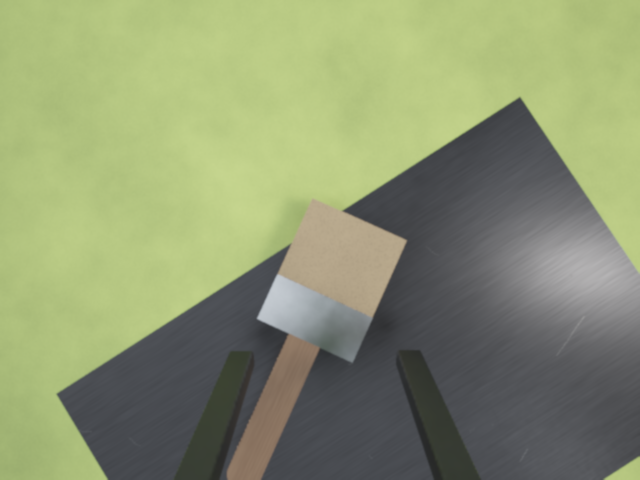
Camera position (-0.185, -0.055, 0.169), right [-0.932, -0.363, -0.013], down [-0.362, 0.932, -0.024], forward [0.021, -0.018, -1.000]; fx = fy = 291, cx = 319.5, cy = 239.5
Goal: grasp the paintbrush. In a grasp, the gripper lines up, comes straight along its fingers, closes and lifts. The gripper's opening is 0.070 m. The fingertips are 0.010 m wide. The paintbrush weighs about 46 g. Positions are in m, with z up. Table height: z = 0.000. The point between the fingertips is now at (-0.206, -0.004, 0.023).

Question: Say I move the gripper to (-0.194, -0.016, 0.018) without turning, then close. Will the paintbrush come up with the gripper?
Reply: No
